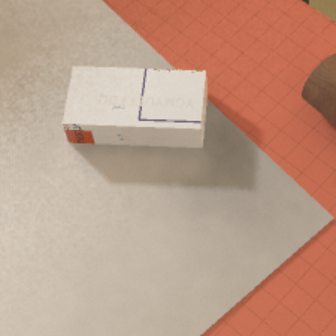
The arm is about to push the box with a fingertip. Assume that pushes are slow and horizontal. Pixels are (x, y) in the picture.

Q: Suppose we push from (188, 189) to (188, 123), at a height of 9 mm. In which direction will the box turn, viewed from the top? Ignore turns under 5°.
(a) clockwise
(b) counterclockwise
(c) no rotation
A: b
